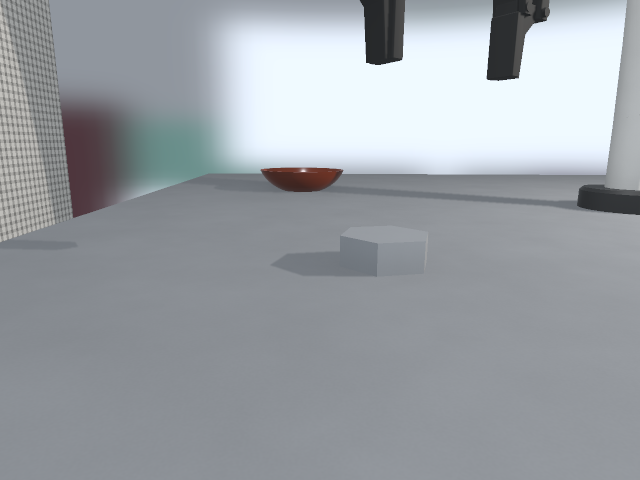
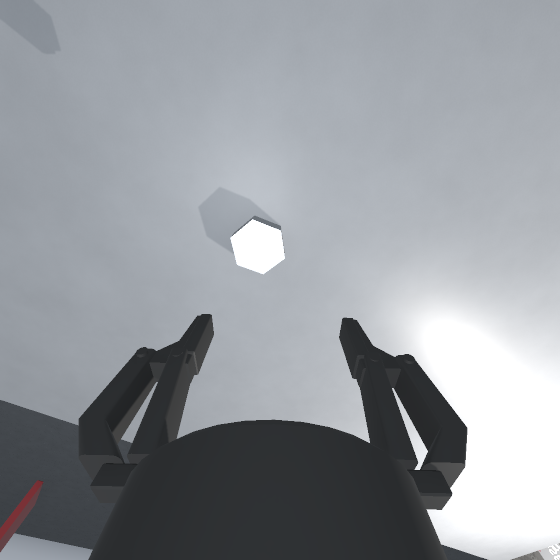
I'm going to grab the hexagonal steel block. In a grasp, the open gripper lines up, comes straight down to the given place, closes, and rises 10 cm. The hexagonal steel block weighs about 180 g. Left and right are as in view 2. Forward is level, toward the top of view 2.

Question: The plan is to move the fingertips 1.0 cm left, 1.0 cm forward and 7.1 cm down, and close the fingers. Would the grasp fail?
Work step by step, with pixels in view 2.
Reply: Open fingertips: (222, 261) and (310, 263)
Their height above the table: 2.2 cm
Way in: clear.
Between the pads: nothing. They close 0.6 cm short of it.
Answer: Yes

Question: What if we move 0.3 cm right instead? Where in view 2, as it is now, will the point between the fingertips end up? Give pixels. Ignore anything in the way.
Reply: (282, 326)

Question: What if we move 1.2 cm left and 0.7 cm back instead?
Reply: (256, 335)

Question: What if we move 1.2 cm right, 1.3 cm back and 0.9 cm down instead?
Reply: (297, 335)

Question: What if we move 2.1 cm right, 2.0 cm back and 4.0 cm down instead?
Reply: (306, 315)

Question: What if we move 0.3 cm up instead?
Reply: (277, 329)

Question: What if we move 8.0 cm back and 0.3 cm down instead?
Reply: (277, 411)

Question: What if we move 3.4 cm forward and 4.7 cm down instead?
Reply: (277, 243)

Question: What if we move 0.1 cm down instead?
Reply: (276, 325)
